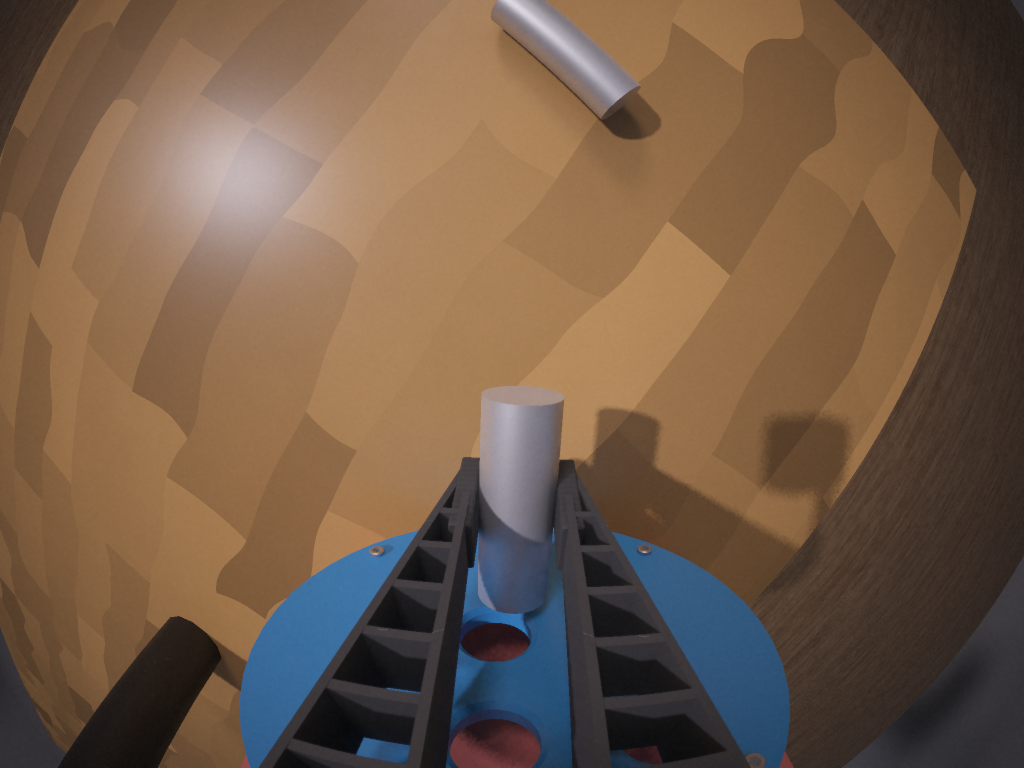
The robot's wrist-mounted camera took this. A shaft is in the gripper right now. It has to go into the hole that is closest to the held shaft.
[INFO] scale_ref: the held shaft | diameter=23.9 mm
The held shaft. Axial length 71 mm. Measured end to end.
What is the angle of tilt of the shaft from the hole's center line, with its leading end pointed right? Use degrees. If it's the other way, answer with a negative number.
-2
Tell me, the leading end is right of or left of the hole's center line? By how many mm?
right, 5.7 mm
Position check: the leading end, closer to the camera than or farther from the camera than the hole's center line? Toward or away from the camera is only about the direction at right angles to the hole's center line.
farther
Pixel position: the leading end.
(512, 591)
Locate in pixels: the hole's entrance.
(495, 631)
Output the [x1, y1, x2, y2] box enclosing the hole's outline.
[458, 608, 531, 657]
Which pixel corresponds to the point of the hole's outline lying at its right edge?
(531, 631)
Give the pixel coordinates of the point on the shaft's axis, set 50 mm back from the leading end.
(519, 462)
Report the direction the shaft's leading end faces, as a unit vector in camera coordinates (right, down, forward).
[-0.04, 0.98, 0.20]
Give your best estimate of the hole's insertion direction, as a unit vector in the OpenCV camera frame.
[-0.01, 0.98, 0.20]
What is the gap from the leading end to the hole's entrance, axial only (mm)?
7.2 mm
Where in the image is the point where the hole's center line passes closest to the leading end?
(495, 616)
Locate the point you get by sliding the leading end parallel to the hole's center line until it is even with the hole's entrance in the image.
(512, 606)
